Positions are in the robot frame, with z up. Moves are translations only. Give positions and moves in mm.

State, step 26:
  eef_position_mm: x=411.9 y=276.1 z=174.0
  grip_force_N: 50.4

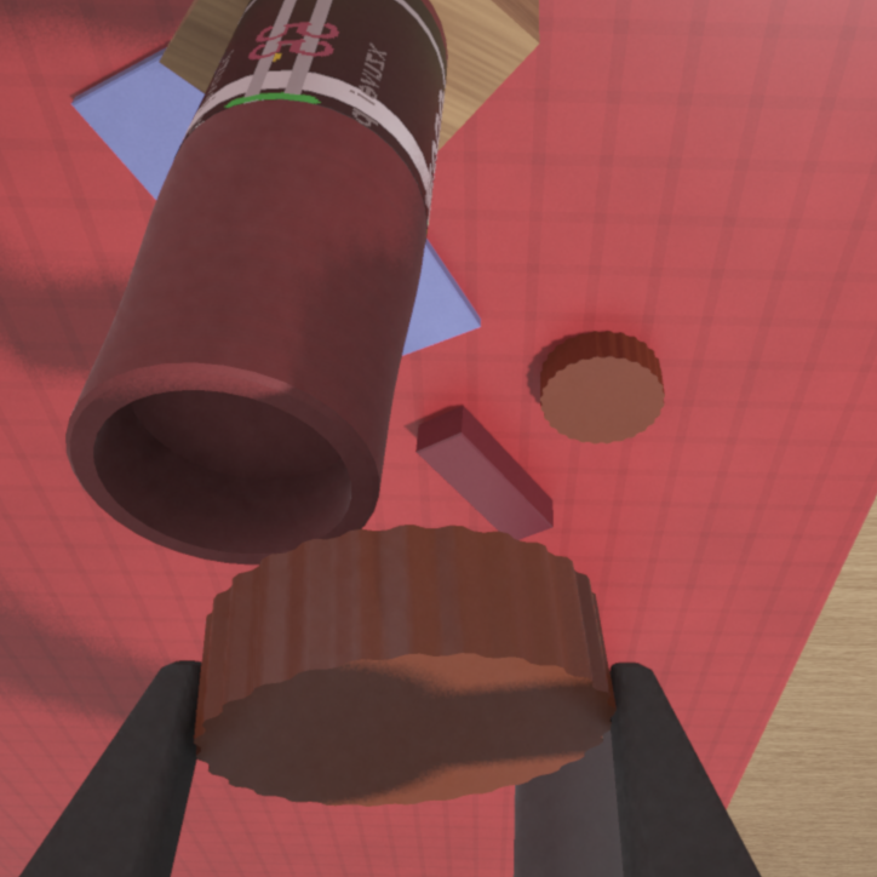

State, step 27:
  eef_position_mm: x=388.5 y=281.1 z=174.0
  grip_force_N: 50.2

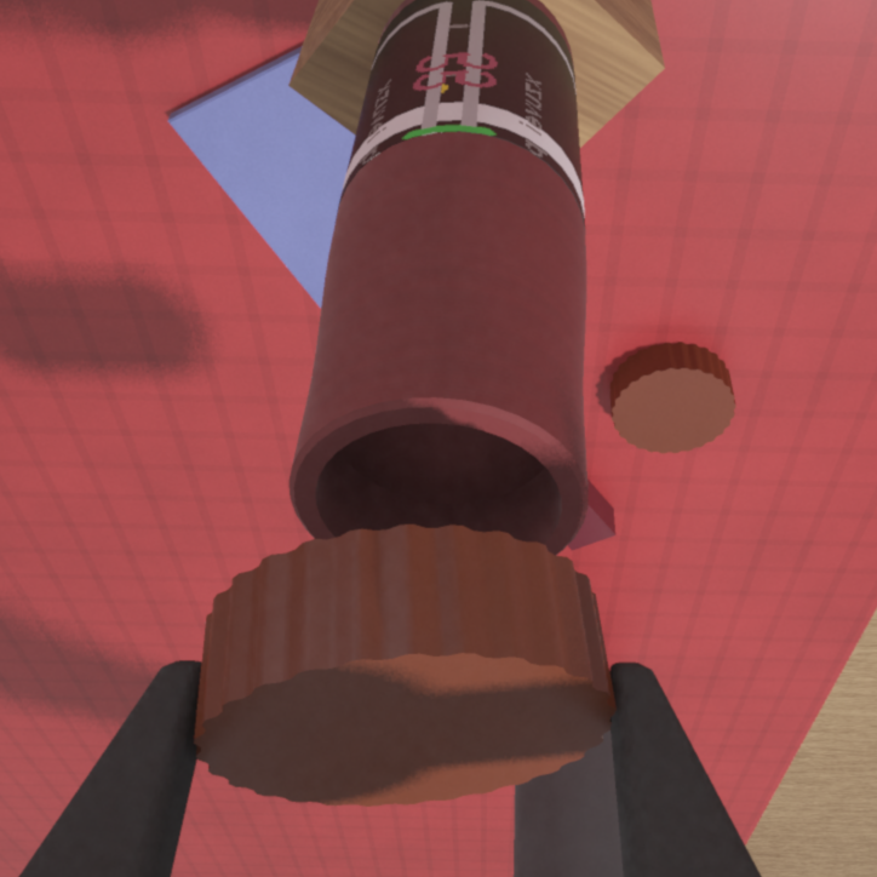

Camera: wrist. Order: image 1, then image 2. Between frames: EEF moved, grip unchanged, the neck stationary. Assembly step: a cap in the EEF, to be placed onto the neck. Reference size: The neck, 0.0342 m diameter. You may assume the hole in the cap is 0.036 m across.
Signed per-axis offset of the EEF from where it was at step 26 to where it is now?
x=-23.4 y=5.0 z=0.0
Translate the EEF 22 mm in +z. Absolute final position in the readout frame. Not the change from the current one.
x=388.5 y=281.1 z=196.0
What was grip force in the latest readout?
50.2 N
